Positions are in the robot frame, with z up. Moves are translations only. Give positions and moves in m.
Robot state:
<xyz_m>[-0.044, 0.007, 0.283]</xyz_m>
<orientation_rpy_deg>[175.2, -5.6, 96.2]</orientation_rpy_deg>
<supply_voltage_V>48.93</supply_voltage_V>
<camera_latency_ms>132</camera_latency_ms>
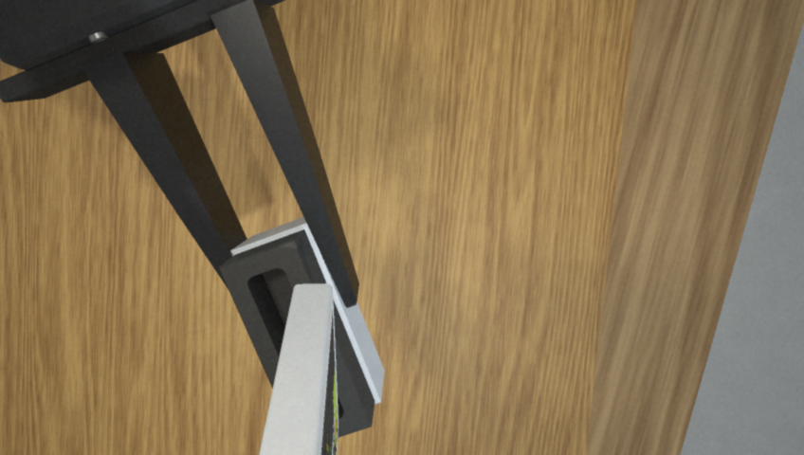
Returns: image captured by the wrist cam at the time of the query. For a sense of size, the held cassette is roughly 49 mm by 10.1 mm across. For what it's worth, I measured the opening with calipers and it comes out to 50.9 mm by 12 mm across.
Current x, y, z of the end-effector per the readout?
[-0.044, 0.007, 0.283]
